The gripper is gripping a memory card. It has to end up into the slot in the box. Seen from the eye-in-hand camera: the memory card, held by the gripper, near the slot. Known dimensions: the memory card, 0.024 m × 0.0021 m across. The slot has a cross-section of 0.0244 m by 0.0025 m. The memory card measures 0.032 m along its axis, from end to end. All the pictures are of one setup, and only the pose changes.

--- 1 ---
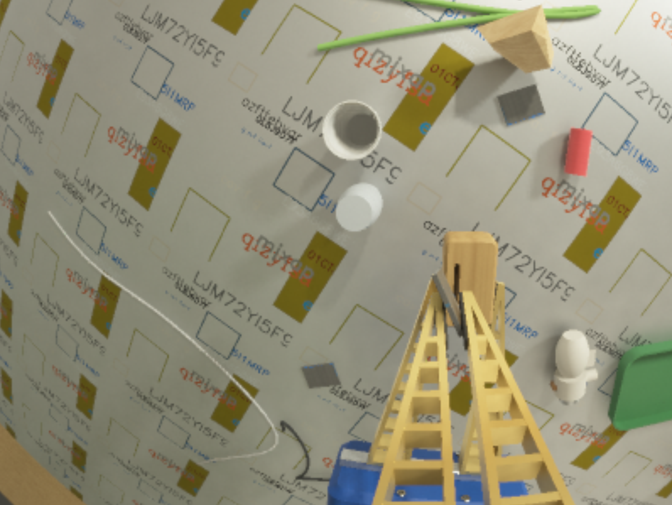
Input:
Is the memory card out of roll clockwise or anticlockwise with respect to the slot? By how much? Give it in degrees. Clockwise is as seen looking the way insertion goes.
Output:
anticlockwise, 26.5°

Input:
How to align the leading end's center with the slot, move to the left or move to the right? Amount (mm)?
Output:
right, 2.7 mm

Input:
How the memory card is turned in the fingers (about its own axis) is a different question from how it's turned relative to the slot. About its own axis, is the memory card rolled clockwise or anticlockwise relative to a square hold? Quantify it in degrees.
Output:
anticlockwise, 23.7°

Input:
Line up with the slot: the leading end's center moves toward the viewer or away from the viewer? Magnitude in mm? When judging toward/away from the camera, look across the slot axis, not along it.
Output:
away, 2.4 mm

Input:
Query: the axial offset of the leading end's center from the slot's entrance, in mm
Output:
10.0 mm

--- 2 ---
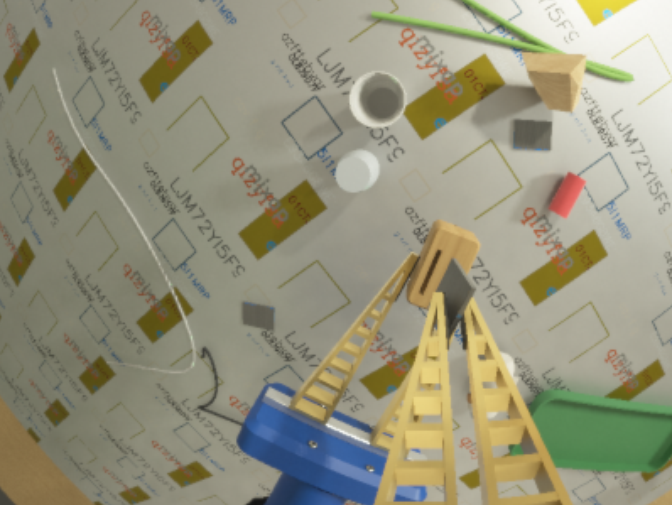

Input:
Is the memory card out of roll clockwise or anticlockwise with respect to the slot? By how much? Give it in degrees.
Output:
clockwise, 2.3°

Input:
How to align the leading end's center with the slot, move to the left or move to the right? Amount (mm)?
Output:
left, 4.4 mm

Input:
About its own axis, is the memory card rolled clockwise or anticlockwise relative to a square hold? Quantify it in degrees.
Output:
clockwise, 25.3°

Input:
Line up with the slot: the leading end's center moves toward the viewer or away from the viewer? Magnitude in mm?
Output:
away, 3.0 mm

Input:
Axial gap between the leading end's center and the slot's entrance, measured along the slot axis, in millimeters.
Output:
Can't tell exactly from this far: roughly 14 to 35 mm. A closer look would settle it.

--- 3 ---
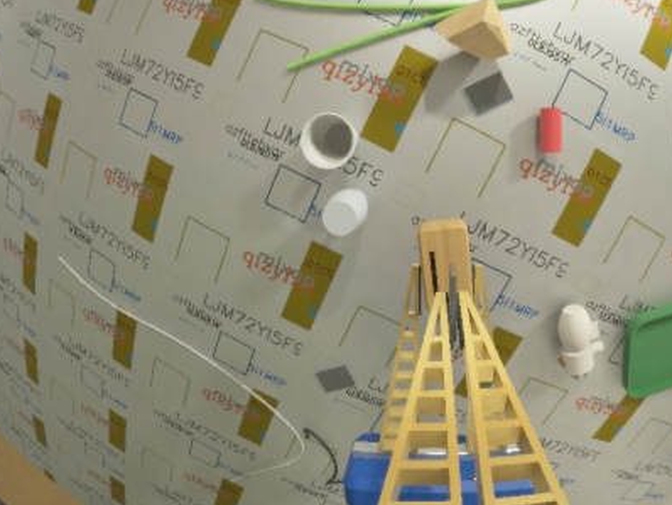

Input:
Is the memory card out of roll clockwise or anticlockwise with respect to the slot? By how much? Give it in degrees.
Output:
clockwise, 5.6°

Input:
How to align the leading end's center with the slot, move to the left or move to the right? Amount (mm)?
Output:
left, 6.9 mm

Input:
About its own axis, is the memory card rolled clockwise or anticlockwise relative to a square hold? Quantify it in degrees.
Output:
clockwise, 0.2°

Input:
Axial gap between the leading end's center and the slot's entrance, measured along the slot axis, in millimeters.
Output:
Can't tell exactly from this far: roughly 11 to 31 mm. A closer look would settle it.

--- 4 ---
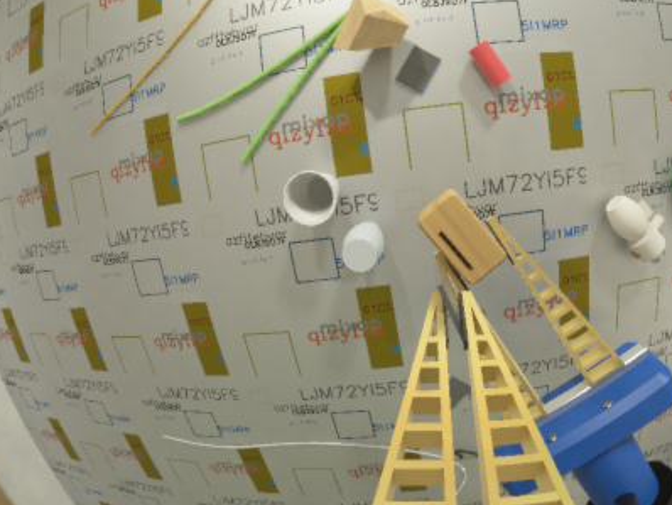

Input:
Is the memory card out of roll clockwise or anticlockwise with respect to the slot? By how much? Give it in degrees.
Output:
clockwise, 16.0°

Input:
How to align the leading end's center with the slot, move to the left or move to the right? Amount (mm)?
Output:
right, 7.7 mm

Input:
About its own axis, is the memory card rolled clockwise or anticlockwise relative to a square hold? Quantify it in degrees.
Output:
anticlockwise, 23.6°

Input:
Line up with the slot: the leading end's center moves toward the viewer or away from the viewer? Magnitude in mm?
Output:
toward, 7.6 mm

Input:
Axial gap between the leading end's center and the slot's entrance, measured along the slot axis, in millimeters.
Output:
Can't tell exactly when looking along the axis: roughly 12 to 32 mm. A look from the side would help.

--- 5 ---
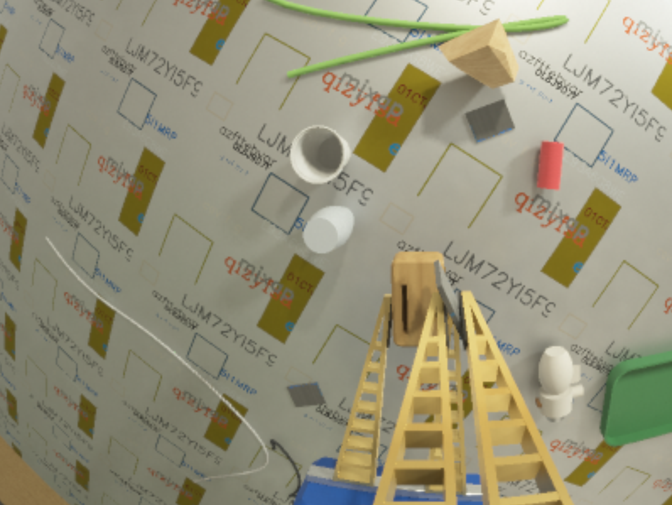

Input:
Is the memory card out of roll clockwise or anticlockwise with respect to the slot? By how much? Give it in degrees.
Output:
anticlockwise, 23.8°

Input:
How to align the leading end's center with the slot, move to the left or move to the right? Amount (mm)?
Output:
left, 18.3 mm

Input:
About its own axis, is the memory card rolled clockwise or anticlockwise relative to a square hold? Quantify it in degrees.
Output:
anticlockwise, 23.8°

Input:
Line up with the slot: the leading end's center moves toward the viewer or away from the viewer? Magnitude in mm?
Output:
away, 15.0 mm

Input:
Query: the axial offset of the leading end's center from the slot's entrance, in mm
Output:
8.1 mm

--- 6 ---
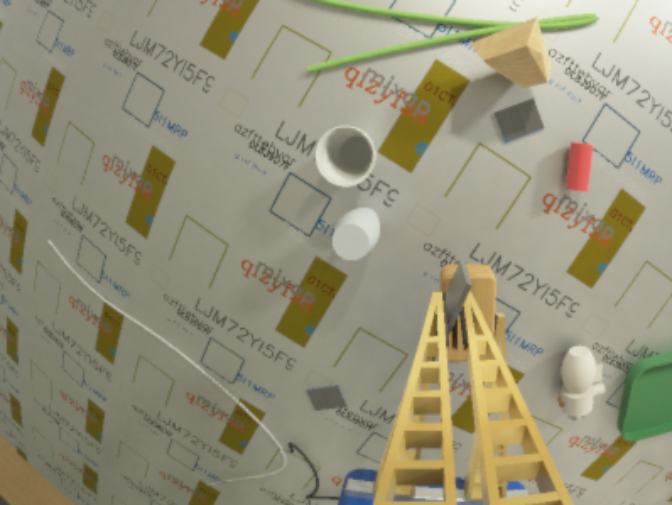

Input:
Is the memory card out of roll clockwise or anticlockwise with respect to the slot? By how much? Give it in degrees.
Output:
clockwise, 22.6°

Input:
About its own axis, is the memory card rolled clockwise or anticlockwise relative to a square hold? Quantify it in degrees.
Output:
clockwise, 22.6°

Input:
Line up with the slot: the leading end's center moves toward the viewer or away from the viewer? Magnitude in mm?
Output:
away, 19.0 mm

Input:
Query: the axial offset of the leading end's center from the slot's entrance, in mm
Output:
0.6 mm

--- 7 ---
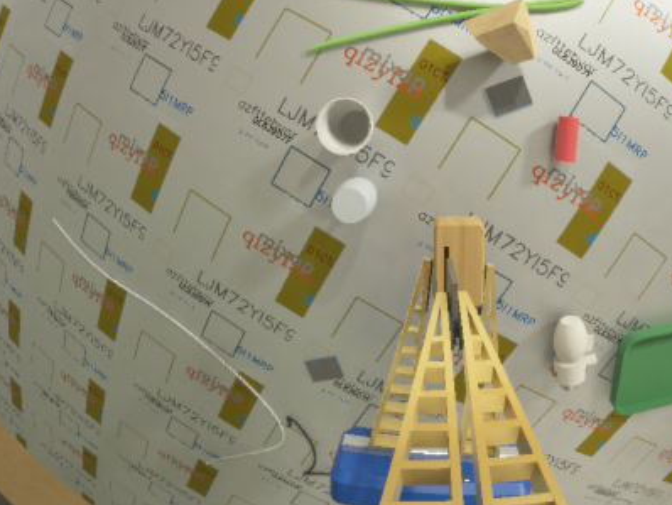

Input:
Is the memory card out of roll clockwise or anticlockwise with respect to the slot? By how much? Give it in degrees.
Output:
0.0°

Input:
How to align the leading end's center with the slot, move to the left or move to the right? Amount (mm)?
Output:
0.0 mm

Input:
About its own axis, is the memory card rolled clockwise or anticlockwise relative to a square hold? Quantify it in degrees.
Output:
0.0°

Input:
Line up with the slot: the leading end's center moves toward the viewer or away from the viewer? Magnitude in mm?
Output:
0.0 mm

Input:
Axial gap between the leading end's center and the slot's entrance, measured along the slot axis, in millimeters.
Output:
Can't tell exactly from this far: roughly 8 to 28 mm. A closer look would settle it.

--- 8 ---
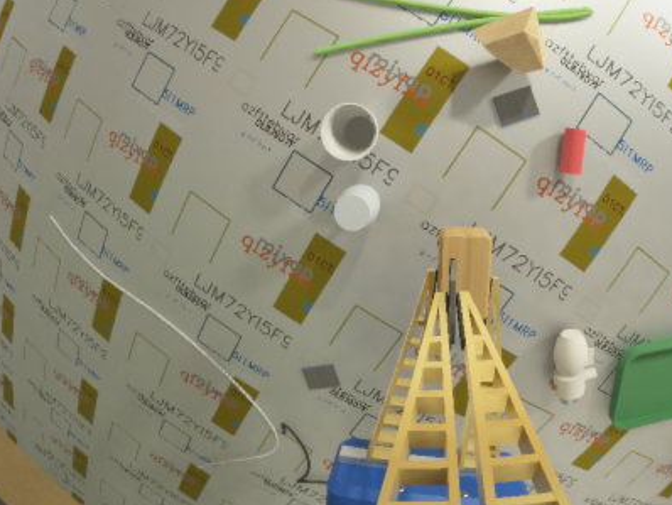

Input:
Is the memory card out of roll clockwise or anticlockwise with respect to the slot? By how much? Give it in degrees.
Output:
anticlockwise, 1.6°

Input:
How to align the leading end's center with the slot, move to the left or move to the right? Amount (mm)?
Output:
left, 0.8 mm

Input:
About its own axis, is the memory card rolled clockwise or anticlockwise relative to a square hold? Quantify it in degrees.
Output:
clockwise, 0.1°

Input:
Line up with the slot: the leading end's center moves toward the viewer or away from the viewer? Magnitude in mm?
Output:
away, 2.8 mm

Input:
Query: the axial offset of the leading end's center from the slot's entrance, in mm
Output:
13.3 mm
